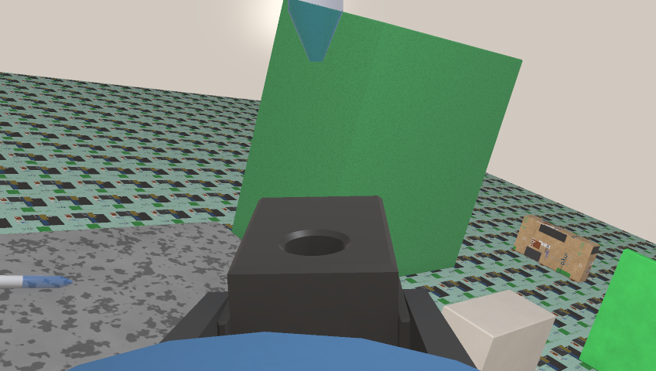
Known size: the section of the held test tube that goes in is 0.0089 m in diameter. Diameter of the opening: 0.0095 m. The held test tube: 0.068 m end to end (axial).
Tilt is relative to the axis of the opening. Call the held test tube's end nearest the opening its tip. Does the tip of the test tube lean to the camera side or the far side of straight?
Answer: It leans to the camera side, by 2°.
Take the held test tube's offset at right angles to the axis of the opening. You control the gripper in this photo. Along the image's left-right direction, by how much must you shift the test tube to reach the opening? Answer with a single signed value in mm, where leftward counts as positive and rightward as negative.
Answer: +1.1 mm
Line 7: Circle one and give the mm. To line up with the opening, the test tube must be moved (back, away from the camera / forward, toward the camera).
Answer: Forward, toward the camera, 15.9 mm
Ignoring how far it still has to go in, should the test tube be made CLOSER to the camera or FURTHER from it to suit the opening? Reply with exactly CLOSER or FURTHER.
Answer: CLOSER
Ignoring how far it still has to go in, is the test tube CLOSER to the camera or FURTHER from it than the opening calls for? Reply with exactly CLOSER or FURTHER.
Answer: FURTHER
